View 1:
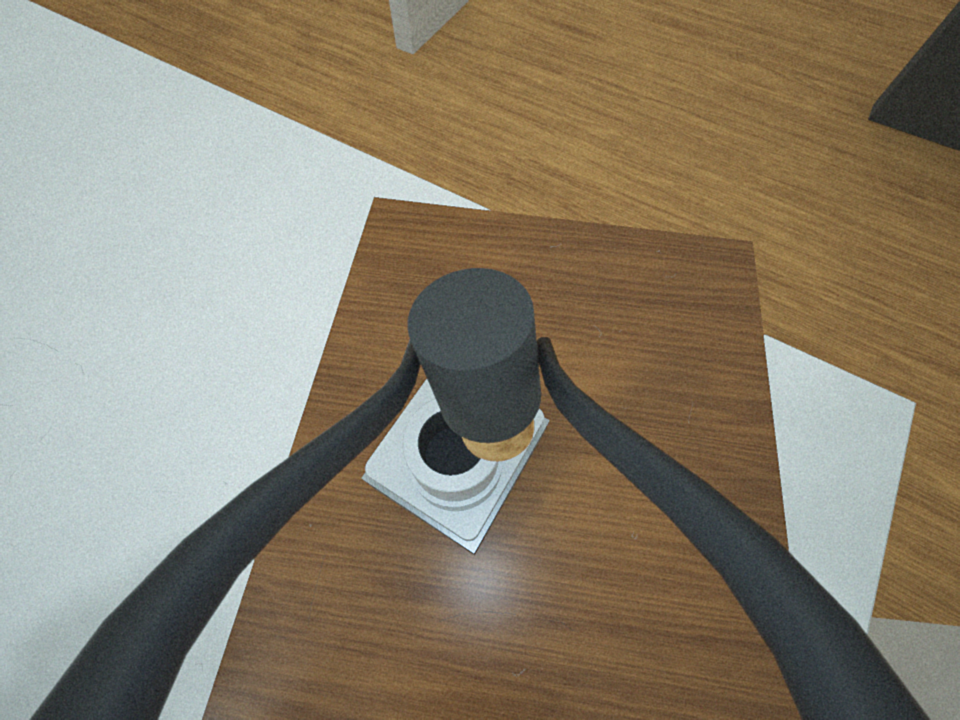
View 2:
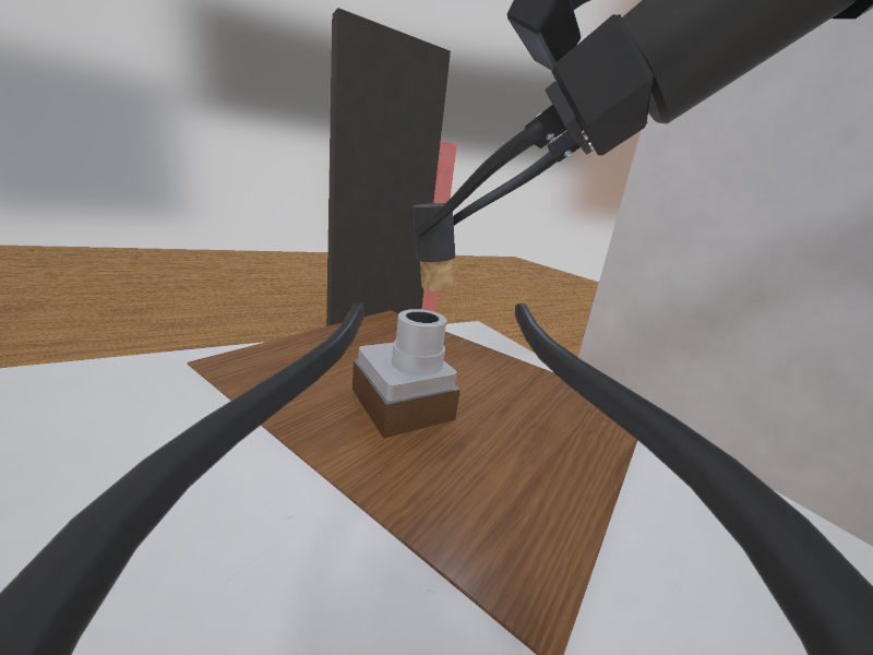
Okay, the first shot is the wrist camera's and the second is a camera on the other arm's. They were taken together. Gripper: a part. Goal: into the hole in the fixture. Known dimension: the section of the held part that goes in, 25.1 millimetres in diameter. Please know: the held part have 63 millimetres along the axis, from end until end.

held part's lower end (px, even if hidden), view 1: (497, 427)
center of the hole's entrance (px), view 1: (451, 441)
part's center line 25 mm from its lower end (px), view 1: (489, 393)
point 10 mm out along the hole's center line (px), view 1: (450, 434)
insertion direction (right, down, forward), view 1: [0.00, 0.42, 0.91]
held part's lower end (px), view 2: (437, 286)
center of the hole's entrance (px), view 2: (422, 317)
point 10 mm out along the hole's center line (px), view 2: (424, 304)
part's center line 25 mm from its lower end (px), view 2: (435, 255)
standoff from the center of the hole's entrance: 22.2 mm
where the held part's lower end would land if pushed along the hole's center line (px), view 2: (434, 312)
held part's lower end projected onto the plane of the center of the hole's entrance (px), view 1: (495, 444)
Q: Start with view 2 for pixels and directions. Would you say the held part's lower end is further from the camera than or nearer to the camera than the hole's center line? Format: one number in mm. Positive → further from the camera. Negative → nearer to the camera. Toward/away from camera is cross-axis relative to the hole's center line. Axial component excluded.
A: 14.5
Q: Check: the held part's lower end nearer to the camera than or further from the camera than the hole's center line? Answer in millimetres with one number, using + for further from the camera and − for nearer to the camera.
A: 14.5
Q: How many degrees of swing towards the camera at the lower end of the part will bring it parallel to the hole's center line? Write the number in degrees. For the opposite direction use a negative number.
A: 3
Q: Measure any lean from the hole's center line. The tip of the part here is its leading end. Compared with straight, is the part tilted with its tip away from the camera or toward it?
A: It's tilted with its tip away from the camera.
